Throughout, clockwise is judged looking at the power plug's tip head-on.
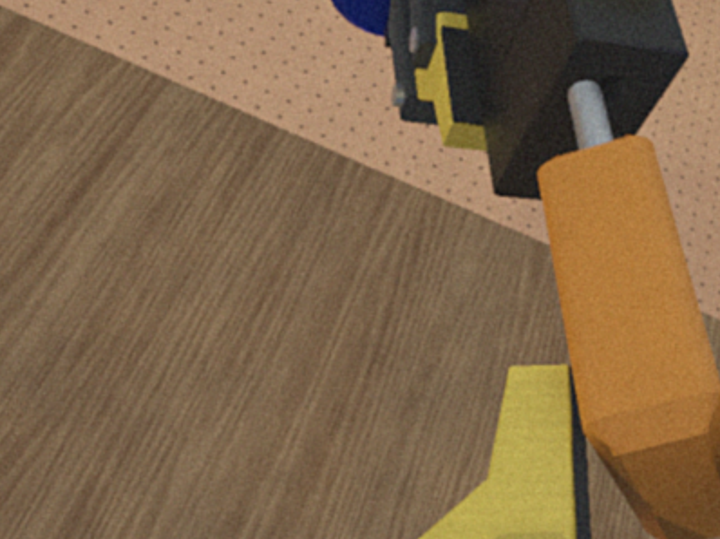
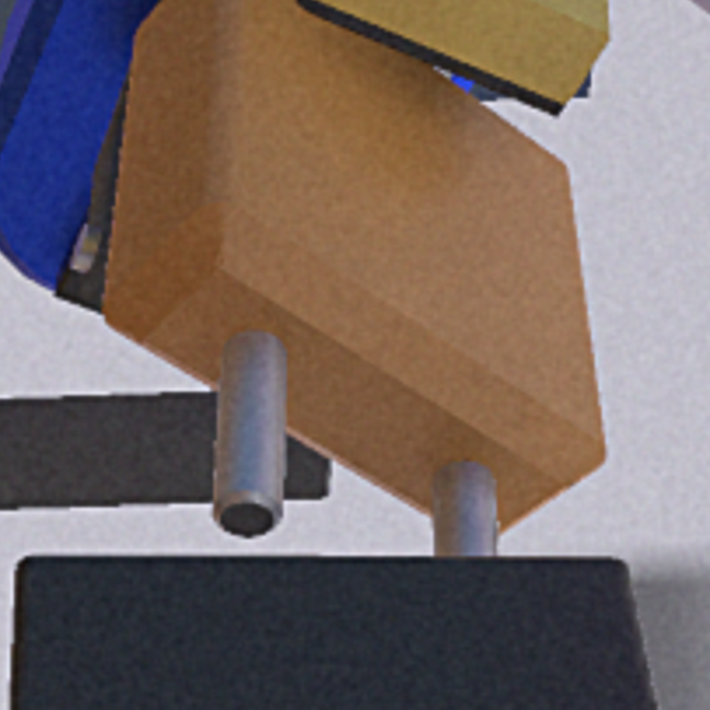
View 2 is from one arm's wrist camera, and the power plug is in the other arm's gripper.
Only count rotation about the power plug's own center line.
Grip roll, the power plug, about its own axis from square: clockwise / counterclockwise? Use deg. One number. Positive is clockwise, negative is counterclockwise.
14.4
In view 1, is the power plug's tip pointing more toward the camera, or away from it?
Away
